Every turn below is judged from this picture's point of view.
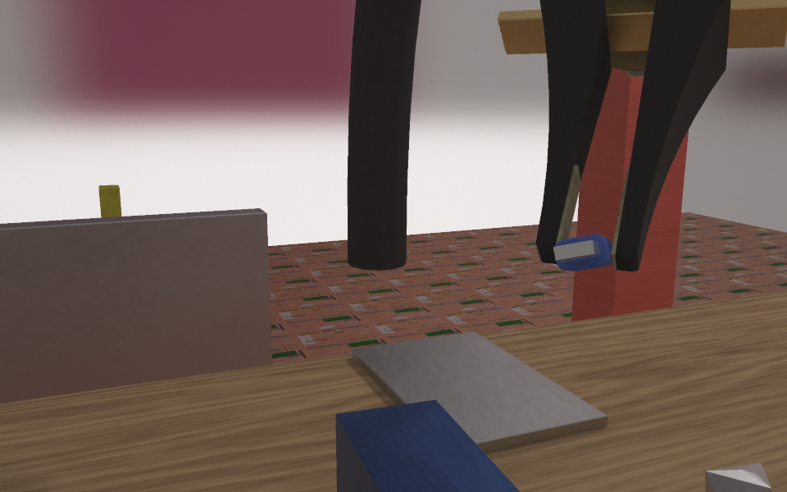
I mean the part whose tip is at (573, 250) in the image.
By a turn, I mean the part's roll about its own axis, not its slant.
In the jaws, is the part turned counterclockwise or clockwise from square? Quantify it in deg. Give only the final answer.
Counterclockwise, 15°

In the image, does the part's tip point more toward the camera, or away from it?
Toward

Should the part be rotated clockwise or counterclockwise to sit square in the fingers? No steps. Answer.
Clockwise
